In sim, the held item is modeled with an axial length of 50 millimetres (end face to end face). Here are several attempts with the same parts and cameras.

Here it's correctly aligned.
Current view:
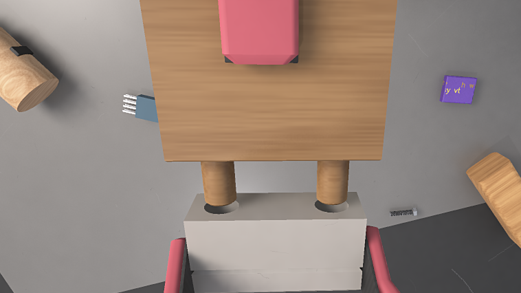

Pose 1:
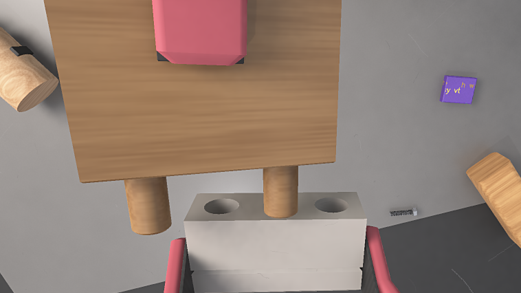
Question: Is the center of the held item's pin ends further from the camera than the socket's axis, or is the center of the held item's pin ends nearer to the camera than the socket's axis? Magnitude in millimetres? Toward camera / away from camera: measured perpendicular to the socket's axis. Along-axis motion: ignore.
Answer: Nearer, 12 mm
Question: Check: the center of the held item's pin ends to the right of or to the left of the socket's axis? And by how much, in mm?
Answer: Left, 14 mm
